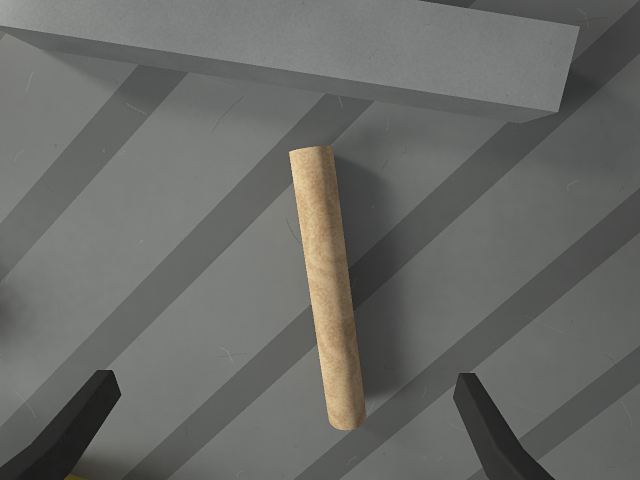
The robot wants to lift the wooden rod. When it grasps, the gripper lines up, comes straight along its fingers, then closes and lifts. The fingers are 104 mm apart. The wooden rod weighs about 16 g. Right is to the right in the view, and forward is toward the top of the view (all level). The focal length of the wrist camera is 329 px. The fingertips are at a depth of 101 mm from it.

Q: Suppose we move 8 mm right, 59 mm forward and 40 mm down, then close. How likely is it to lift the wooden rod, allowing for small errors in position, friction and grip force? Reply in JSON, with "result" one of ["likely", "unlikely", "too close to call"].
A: {"result": "likely"}

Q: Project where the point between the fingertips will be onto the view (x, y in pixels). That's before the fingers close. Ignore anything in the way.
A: [313, 187]

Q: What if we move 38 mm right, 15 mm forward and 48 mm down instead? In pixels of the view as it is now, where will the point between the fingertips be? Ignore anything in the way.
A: [382, 287]

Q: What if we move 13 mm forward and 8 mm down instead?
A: [288, 333]

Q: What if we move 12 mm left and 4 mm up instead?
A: [244, 393]
